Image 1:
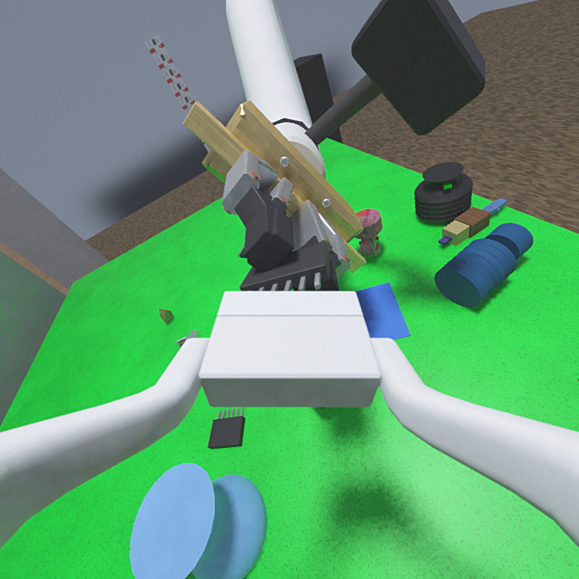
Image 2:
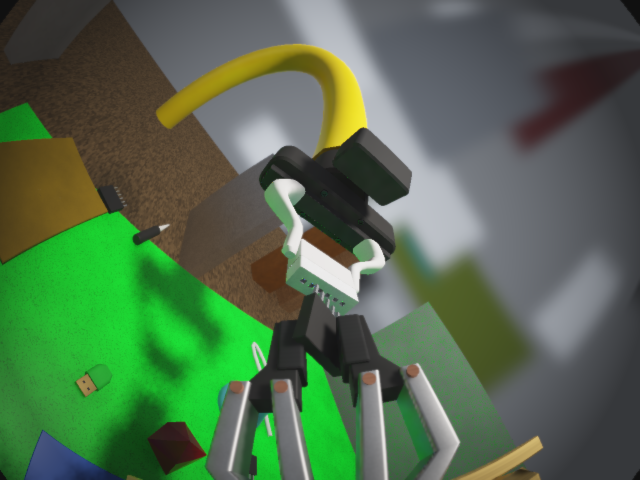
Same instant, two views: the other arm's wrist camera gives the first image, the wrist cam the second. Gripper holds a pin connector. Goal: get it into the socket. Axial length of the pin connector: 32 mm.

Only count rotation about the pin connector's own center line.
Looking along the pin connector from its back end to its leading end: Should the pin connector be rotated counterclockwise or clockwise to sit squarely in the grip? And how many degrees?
28° clockwise
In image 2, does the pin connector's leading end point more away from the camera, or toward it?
away
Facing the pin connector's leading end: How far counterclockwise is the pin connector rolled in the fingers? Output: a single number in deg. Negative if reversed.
-28
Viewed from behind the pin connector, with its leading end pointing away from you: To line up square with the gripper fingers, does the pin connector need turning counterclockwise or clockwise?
clockwise
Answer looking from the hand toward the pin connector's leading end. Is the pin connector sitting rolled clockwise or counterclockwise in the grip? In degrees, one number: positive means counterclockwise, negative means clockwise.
28
